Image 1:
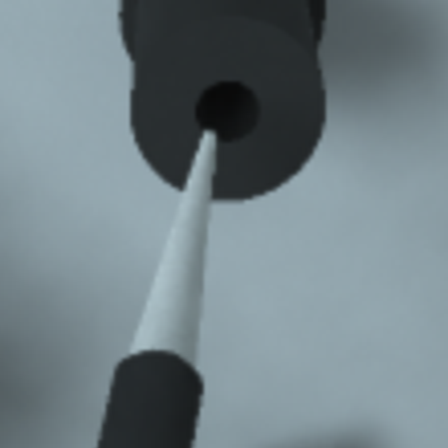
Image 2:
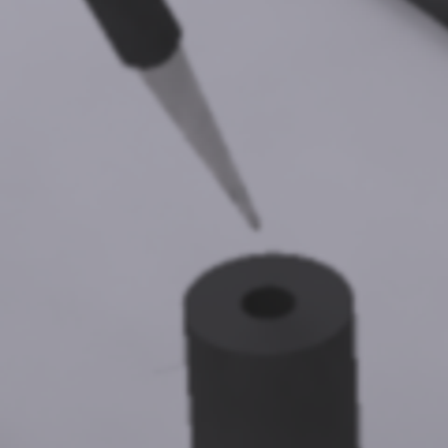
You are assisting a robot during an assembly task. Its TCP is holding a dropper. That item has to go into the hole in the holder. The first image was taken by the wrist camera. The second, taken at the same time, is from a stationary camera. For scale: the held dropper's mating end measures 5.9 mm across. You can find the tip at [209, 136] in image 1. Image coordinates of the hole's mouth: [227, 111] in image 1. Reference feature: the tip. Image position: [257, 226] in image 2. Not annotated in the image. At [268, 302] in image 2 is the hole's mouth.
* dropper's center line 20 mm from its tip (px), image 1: [177, 292]
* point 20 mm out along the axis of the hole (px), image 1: [232, 193]
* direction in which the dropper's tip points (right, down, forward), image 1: [0.18, -0.77, 0.61]
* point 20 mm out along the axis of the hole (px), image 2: [260, 153]
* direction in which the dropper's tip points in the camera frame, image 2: [0.39, 0.70, 0.59]
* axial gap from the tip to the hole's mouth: 8.9 mm
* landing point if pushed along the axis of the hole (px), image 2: [260, 292]
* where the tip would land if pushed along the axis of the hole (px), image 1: [208, 102]
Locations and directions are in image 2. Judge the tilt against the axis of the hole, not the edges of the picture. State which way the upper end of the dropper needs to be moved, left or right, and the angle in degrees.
Right, 20 degrees
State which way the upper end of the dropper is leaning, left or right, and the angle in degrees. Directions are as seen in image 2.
Left, 20 degrees
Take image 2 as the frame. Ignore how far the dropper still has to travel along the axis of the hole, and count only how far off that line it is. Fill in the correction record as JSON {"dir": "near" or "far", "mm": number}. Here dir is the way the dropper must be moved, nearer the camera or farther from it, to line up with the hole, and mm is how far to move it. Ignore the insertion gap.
{"dir": "near", "mm": 2.0}
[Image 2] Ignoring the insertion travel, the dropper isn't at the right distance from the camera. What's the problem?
It's too far from the camera.
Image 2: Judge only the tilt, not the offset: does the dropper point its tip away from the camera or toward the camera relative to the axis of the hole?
away
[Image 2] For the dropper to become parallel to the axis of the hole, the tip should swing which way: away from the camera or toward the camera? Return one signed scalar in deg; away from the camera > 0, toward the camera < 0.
-10
